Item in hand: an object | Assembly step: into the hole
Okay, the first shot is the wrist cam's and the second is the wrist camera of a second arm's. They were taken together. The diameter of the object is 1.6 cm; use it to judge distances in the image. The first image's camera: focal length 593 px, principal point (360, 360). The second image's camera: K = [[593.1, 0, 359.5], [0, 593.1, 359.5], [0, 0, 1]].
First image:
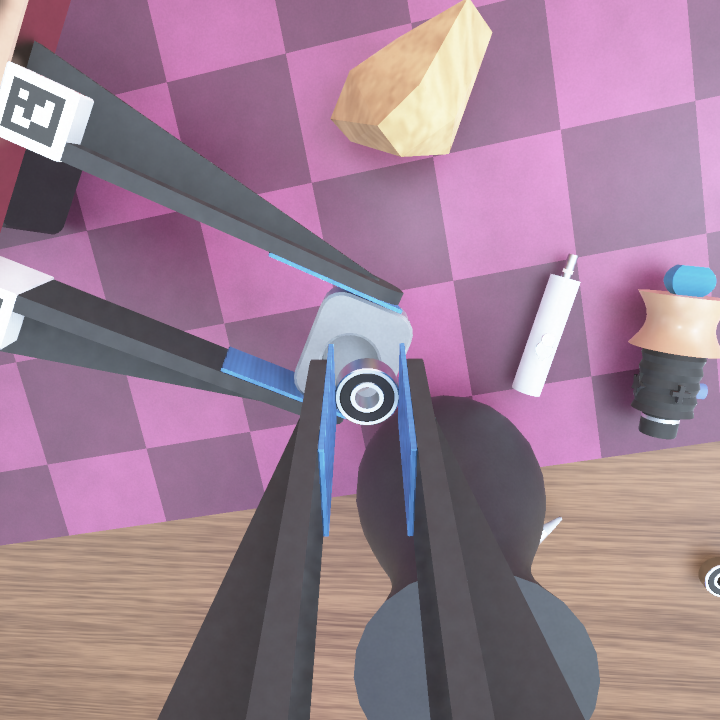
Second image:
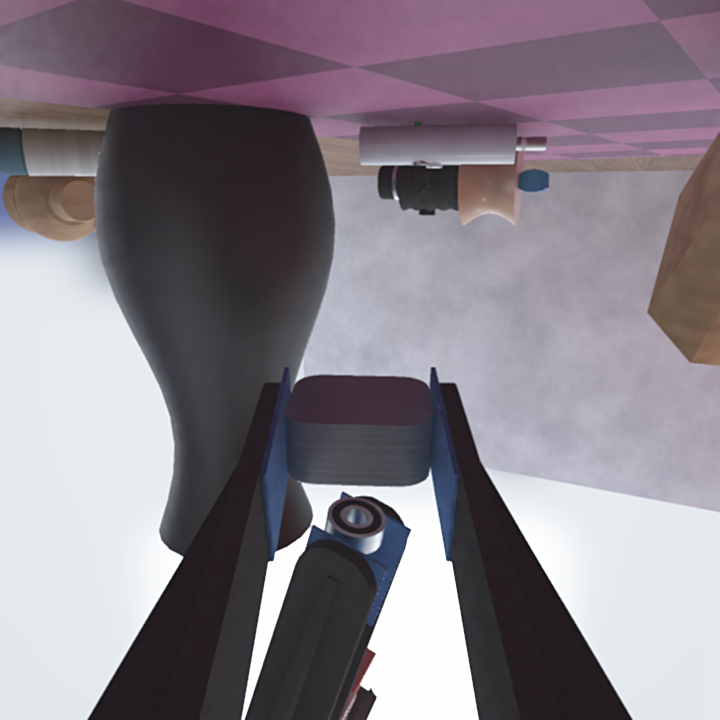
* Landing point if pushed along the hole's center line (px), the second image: (357, 447)
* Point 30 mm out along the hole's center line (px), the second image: (351, 555)

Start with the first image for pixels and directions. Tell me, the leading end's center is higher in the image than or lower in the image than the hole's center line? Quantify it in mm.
Lower, 0.6 mm
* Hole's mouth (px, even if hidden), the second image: (351, 456)
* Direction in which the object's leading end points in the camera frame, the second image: [0.17, -0.89, -0.43]
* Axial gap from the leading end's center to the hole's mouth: 20.9 mm
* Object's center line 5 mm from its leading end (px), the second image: (353, 530)
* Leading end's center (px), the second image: (356, 516)
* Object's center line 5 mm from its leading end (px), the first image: (367, 395)

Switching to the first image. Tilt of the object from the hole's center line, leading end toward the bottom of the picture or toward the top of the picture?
Up

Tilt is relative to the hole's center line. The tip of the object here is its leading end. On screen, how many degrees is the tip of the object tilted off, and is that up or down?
11°, up
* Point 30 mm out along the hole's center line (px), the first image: (347, 395)
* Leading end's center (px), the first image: (366, 386)
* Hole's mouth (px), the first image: (350, 363)
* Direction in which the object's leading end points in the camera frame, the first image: [-0.01, -0.42, 0.91]
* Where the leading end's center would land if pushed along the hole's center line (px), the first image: (366, 365)

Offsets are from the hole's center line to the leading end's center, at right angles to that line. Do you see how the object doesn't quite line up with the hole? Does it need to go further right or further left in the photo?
It needs to go further left.

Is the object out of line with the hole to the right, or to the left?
right

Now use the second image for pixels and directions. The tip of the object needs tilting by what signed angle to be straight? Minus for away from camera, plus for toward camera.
-5°
